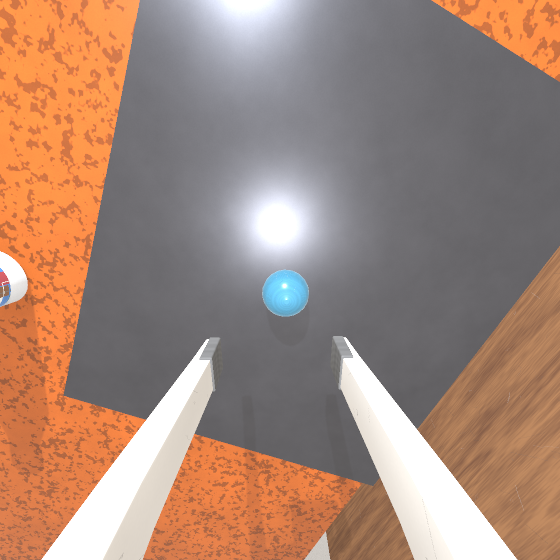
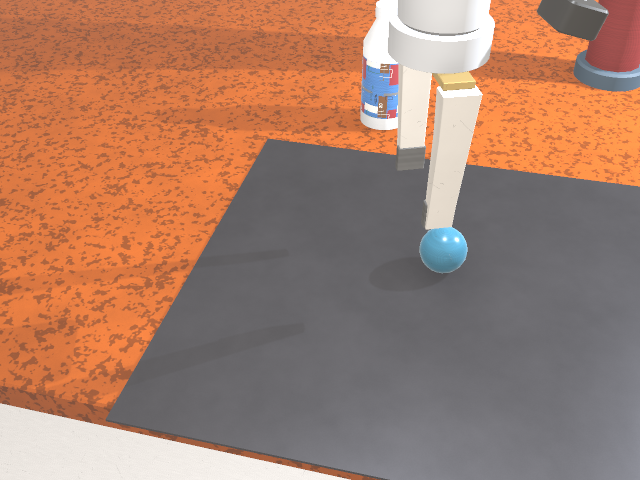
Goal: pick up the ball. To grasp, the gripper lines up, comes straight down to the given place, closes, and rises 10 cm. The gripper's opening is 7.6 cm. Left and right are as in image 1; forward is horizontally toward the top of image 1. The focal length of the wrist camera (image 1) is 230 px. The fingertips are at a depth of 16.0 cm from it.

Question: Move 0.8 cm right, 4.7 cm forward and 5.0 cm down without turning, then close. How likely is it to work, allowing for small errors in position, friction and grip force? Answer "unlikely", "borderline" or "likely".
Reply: unlikely

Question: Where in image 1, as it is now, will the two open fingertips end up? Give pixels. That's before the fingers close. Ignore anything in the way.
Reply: [240, 268] and [330, 267]
